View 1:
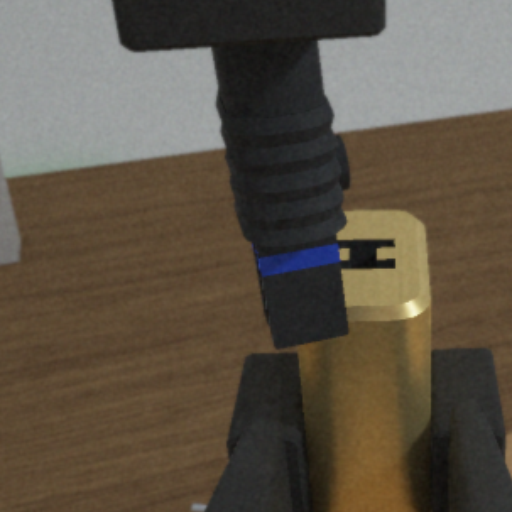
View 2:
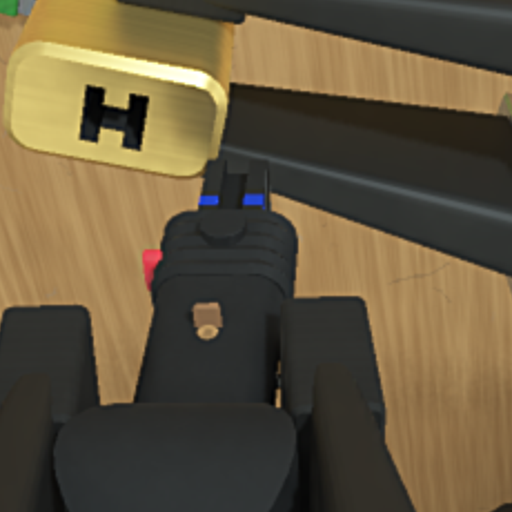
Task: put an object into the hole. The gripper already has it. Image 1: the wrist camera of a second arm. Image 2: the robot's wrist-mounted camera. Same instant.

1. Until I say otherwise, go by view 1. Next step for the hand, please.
Swing the object's back end 3° right and 3° toward the camera, pivoting on its tip. Turn it 15° clockwise, as seen from its back end. Move the object 6.6 mm right and 15.9 mm away from the camera. Then guide it straight in.

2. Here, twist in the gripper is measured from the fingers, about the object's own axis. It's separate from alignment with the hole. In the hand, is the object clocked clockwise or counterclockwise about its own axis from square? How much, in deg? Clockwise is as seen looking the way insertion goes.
Counterclockwise, 3°

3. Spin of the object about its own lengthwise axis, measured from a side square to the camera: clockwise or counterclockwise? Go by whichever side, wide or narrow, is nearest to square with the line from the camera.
Counterclockwise
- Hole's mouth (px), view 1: (362, 253)
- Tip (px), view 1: (306, 325)
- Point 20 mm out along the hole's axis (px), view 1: (354, 85)
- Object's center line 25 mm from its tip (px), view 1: (268, 78)
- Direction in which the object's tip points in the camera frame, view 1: [0.07, 0.87, 0.48]
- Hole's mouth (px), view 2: (113, 118)
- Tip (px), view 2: (240, 183)
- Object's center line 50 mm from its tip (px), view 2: (190, 493)
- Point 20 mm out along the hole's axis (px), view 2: (90, 207)
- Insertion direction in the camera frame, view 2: [0.00, -0.57, 0.82]
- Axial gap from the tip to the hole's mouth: 0.5 mm
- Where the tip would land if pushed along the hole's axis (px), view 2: (240, 180)
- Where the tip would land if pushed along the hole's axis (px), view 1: (306, 330)
